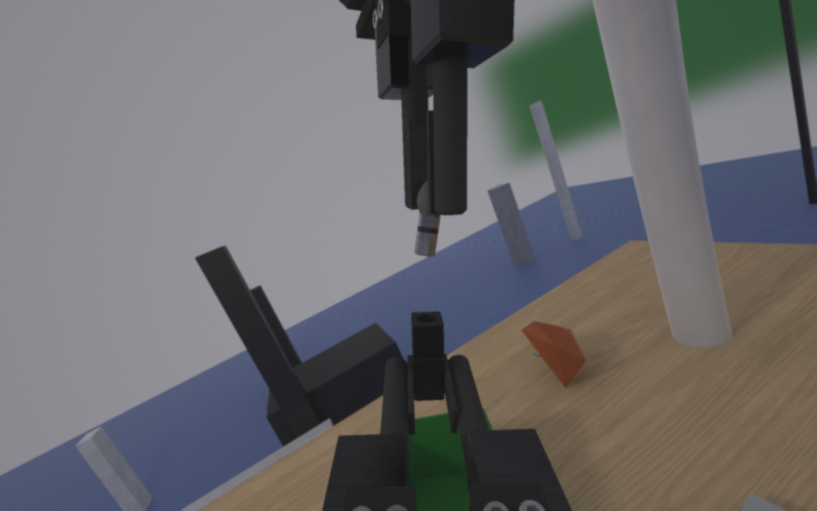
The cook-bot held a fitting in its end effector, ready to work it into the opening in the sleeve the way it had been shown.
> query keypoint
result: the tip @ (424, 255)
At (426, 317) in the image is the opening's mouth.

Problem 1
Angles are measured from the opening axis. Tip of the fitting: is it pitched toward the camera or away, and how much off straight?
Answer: Toward, 5°
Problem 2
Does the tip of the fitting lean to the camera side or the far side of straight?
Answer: It leans to the camera side, by 5°.
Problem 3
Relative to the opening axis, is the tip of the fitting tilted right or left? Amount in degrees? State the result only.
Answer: 9 degrees left
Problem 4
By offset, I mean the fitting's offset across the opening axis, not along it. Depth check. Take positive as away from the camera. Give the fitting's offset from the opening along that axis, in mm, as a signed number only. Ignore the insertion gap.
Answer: -5.3
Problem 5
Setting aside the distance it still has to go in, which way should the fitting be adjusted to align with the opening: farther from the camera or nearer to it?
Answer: Farther
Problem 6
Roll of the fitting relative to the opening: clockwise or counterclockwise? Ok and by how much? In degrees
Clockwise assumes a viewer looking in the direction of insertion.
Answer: 11 degrees counterclockwise
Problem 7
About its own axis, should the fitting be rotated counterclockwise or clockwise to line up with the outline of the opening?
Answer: clockwise
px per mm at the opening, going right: 2.5
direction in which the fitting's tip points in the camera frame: [-0.13, 0.98, 0.13]
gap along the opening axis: 26.9 mm
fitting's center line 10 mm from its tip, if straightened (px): (423, 227)
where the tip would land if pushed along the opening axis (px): (426, 323)
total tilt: 11 degrees
